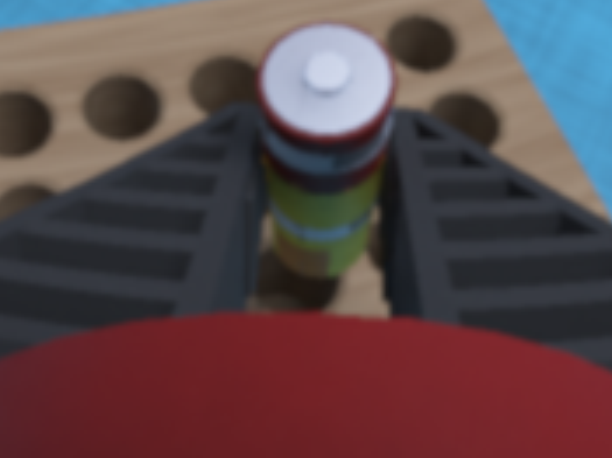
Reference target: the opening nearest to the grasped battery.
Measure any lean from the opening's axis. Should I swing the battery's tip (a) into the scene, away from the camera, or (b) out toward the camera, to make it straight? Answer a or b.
b
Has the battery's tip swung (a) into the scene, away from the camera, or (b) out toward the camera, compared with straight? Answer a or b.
a
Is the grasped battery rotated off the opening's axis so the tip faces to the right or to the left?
Right
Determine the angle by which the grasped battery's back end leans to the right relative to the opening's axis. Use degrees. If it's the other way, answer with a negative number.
-5.6
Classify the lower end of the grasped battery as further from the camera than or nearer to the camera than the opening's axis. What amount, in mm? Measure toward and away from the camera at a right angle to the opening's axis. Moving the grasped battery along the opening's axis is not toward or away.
0.4 mm further
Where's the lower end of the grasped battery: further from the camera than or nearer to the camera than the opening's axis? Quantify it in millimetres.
0.4 mm further
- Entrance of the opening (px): (296, 276)
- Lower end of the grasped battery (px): (320, 233)
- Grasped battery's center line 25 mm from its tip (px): (323, 171)
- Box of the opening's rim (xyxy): [252, 237, 341, 316]
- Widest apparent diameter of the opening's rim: 90 px
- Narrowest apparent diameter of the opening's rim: 79 px
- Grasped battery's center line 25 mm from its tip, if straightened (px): (348, 157)
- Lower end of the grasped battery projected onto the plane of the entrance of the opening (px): (304, 276)
